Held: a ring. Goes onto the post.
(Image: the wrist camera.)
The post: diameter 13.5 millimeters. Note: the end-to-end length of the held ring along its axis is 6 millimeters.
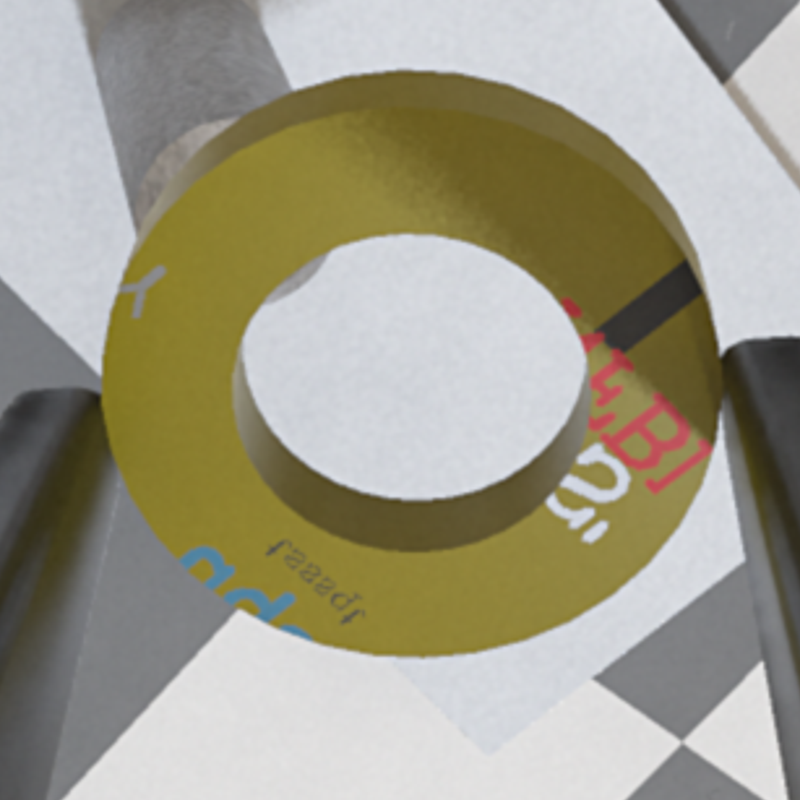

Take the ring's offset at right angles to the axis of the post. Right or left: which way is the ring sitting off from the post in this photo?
right
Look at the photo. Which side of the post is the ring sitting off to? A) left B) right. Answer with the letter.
B
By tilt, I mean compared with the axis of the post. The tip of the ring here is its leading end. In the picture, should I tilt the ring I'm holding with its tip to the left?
Yes
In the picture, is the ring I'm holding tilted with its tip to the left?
No
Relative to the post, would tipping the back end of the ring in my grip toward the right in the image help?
Yes
